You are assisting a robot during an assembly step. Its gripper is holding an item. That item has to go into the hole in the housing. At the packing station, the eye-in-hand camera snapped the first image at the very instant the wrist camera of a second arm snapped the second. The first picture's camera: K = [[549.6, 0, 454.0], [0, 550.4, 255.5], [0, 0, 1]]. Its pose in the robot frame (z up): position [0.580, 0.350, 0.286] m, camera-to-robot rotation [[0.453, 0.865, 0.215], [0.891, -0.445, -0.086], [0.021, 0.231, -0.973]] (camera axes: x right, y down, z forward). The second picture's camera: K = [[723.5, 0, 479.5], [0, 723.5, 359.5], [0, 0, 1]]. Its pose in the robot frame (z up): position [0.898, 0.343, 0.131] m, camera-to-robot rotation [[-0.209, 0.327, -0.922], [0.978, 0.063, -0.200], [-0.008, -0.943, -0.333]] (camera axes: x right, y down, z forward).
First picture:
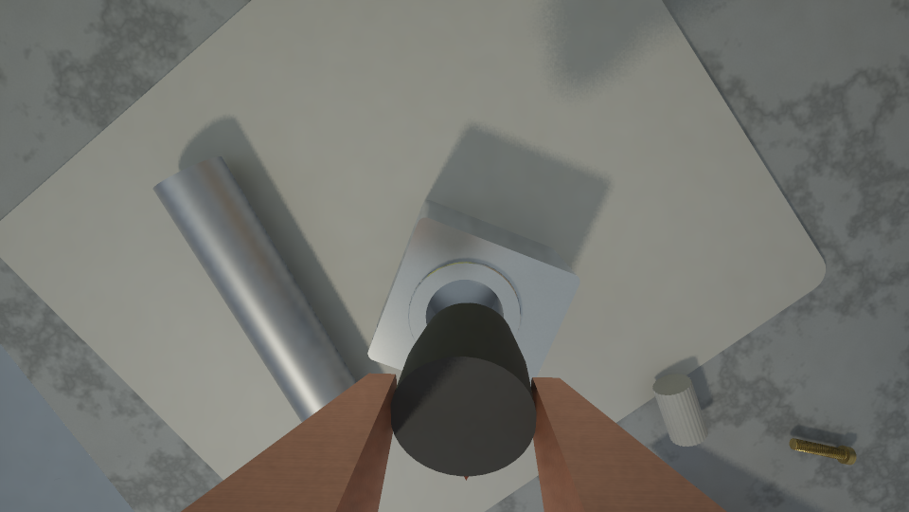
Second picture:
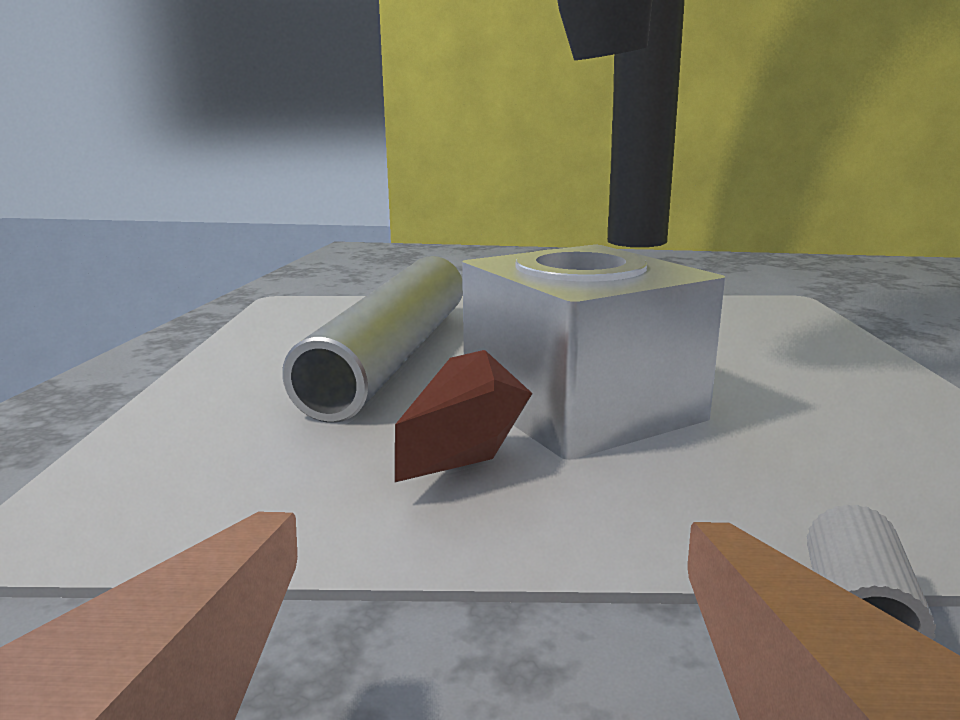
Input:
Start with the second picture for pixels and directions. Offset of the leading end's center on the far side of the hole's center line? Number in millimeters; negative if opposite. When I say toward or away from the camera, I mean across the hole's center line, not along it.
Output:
15.1
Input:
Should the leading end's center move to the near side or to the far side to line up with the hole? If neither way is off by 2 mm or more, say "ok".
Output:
Near side
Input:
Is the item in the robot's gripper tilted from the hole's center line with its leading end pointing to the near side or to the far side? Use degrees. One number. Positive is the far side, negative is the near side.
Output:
6
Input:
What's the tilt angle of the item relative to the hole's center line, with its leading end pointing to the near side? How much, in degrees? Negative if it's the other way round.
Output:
-6
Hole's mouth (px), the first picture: (464,317)
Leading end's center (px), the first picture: (468,342)
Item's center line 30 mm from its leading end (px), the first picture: (463,414)
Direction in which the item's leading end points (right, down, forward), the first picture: [0.06, -0.38, 0.92]
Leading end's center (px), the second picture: (610,53)
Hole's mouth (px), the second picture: (580,260)
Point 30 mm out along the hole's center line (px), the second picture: (584,170)
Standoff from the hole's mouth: 66.4 mm
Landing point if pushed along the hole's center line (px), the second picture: (600,252)
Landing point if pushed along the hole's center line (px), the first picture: (460,276)
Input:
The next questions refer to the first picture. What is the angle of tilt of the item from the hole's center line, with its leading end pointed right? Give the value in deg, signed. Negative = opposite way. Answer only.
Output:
6
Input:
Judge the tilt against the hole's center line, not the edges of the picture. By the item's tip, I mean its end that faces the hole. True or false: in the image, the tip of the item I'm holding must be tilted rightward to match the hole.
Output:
False
